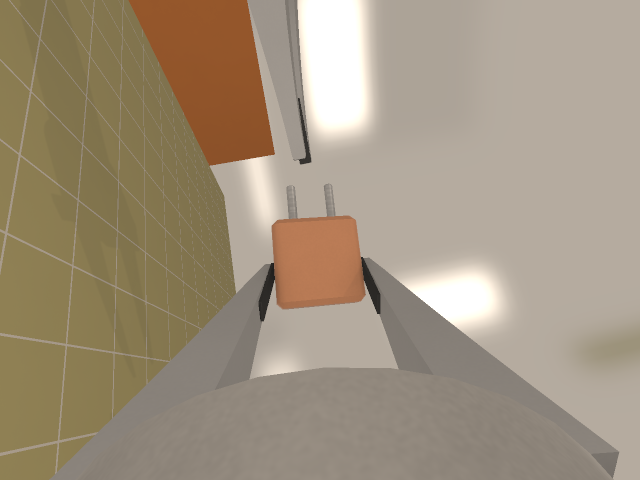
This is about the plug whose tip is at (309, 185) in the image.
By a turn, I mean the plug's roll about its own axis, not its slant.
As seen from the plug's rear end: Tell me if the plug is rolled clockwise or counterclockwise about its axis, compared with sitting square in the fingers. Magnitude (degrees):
7° clockwise
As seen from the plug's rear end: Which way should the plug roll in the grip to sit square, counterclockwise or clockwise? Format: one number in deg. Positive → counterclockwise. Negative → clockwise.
7
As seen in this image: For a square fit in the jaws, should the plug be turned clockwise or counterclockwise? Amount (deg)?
7° counterclockwise
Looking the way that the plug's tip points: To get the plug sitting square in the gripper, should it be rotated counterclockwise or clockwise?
Counterclockwise
